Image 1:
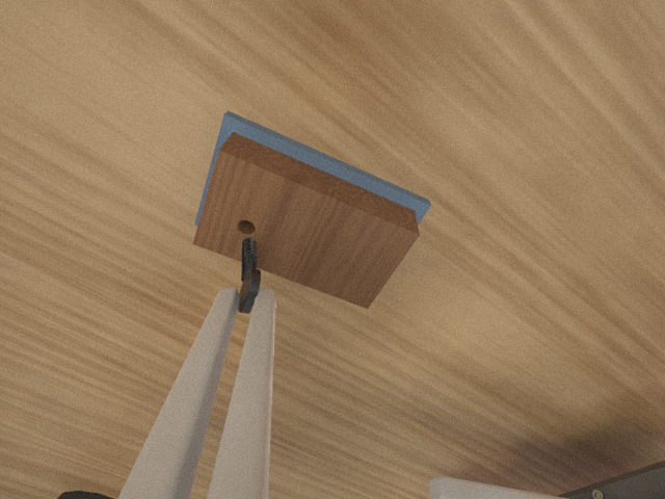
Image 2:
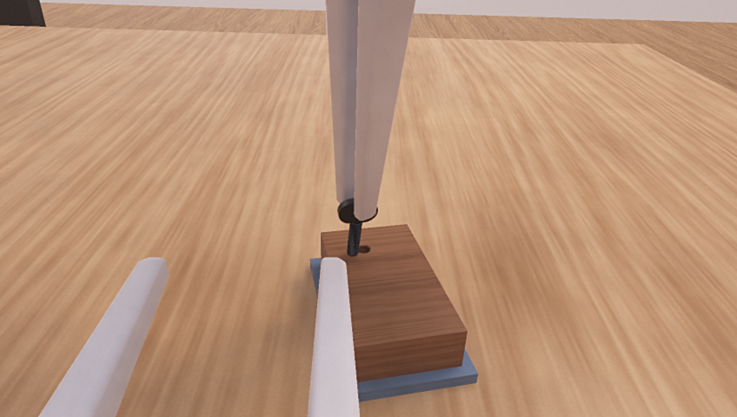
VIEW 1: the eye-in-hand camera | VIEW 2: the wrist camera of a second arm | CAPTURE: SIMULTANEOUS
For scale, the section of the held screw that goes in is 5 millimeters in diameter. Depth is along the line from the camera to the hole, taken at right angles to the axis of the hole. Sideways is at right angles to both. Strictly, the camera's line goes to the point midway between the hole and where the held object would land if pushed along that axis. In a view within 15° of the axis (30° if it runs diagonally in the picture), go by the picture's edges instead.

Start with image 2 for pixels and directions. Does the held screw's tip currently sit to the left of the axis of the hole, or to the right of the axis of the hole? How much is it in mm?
4 mm left

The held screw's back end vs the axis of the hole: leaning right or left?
Right

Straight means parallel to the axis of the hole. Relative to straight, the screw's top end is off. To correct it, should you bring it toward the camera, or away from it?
away

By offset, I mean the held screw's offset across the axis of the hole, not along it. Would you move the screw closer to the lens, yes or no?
No

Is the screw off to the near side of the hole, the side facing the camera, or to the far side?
near
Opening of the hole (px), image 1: [246, 228]
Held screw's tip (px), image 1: [249, 242]
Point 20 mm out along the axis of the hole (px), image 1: [230, 263]
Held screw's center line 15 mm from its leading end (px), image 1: [249, 271]
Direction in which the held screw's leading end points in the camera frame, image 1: [-0.16, -0.64, 0.75]
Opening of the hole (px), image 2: [363, 248]
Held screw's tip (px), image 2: [352, 252]
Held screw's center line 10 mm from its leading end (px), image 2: [354, 235]
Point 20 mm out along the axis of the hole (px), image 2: [364, 206]
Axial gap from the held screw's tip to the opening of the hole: 1 mm
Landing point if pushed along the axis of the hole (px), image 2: [352, 253]
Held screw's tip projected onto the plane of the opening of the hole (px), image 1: [249, 241]
